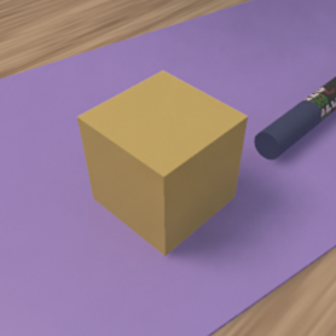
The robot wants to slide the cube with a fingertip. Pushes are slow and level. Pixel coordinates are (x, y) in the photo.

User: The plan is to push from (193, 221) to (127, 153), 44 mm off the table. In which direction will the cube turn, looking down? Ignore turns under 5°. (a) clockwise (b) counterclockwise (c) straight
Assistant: a
